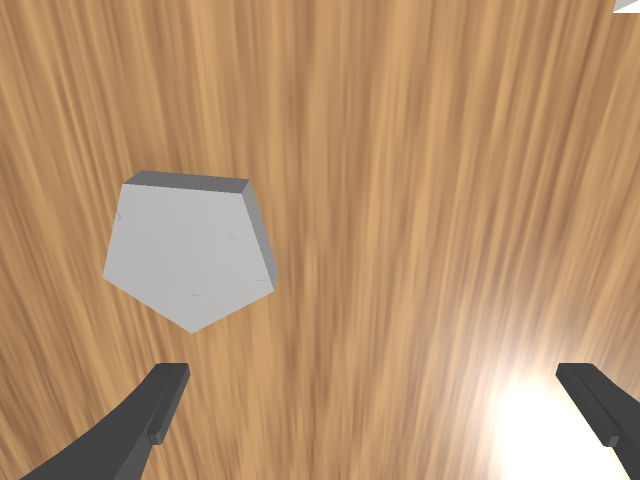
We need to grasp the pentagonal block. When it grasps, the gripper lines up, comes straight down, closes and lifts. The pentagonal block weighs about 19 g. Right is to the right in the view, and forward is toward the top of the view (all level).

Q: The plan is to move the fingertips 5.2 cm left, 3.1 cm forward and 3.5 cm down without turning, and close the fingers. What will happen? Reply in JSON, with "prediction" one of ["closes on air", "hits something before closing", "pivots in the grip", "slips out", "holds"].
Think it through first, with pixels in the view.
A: Open fingertips: (33, 198) and (339, 195)
Their height above the table: 0.4 cm
Way in: clear.
The fingers overlap it by 0.8 cm from their tips.
Width at the pads: 3.5 cm
Once gripped, the pads press on it about 20° from head-on.
Weight: about 19 g
Center of mass: (193, 250), 1.6 cm horizontally from the middle of where it's gripped
The pads can hold that.
Answer: {"prediction": "holds"}

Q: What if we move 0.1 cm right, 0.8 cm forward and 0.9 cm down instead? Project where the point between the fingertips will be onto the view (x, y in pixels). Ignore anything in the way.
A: (372, 318)

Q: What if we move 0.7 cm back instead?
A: (369, 389)

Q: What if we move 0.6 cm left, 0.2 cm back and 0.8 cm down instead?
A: (344, 352)

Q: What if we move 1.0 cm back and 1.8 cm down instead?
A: (363, 350)
